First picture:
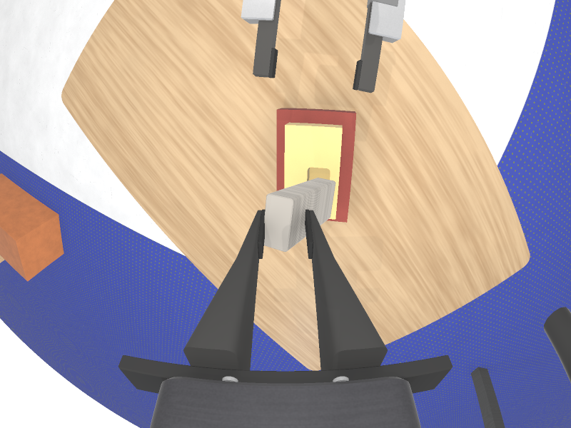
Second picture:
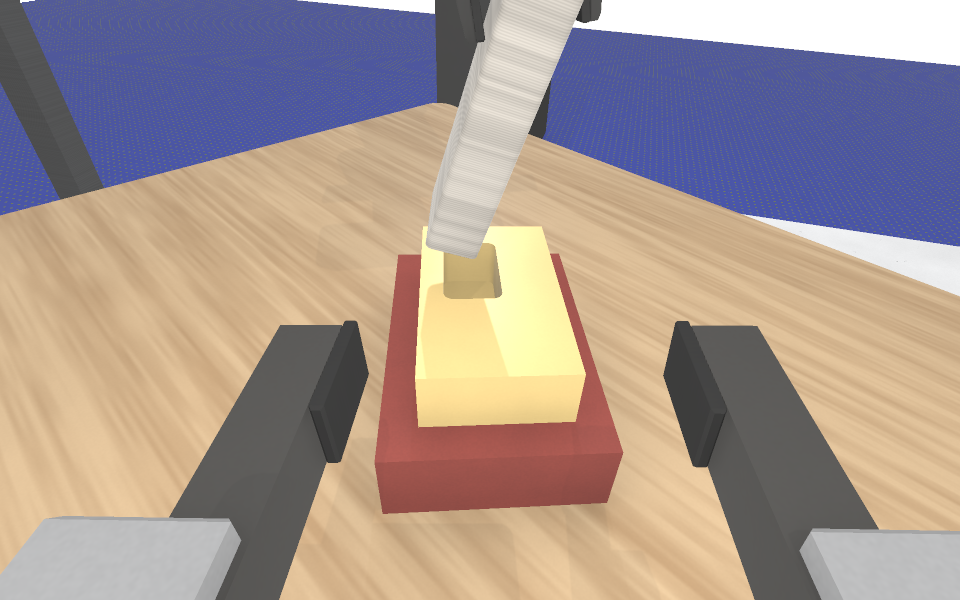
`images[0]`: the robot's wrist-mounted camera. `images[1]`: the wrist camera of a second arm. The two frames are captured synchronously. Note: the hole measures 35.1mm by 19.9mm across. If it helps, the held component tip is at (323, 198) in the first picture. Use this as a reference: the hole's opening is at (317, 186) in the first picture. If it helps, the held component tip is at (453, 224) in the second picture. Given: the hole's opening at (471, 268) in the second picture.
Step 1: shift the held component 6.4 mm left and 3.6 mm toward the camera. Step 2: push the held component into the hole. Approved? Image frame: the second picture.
No. That move goes the wrong way. Swing the held component's rear end 16 degrees left and 8 degrees away from the camera, pivoting on its tip. Turn it 3 degrees counterclockwise, as seen from its rear end. Shift the held component 6.4 mm right and 3.6 mm toward the camera. Then slide it straight in.

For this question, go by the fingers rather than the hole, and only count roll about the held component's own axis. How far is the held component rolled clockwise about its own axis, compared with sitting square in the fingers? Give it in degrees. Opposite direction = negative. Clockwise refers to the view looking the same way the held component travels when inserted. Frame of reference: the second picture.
7

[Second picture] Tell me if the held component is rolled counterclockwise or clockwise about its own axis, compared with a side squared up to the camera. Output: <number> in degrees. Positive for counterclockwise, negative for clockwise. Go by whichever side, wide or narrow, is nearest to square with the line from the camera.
9
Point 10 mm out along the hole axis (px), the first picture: (316, 190)
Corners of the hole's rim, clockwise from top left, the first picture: (307, 167), (330, 168), (327, 206), (306, 204)
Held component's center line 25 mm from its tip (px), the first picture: (312, 203)
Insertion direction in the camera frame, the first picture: [0.19, -0.41, 0.89]
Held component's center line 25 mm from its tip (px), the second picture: (474, 163)
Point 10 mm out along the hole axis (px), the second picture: (471, 245)
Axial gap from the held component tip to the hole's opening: 16.1 mm
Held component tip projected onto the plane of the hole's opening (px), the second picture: (453, 262)
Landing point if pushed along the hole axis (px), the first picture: (324, 191)

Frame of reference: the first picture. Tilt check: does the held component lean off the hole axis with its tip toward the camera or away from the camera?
Away

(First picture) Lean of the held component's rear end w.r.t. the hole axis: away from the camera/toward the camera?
Toward

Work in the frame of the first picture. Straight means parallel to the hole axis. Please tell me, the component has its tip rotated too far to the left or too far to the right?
Too far to the right.

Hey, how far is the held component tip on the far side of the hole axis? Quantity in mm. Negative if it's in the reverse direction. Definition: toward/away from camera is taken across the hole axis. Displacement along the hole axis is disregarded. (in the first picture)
2.8

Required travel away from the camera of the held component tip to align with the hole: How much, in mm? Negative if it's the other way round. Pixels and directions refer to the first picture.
-2.8
